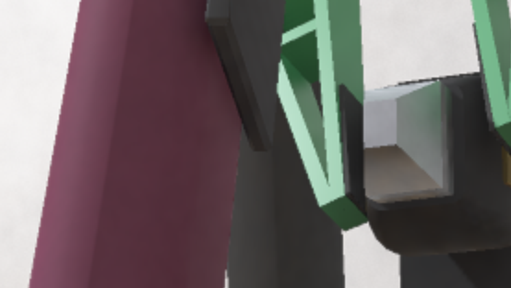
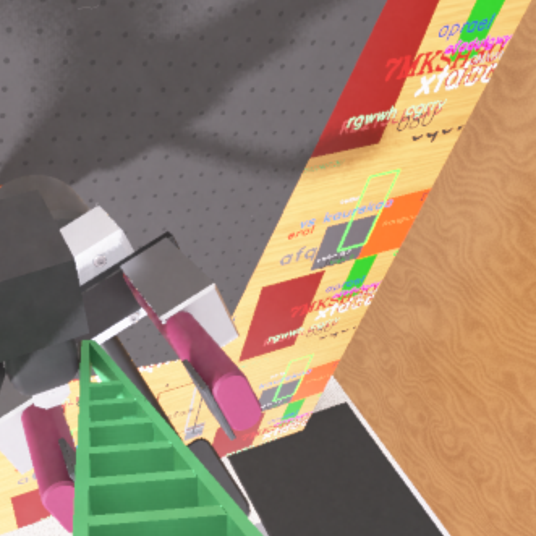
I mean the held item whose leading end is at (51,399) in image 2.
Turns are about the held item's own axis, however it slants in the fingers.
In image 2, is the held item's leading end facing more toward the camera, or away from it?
Away
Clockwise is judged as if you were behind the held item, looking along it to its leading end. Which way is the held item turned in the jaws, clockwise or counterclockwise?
Counterclockwise
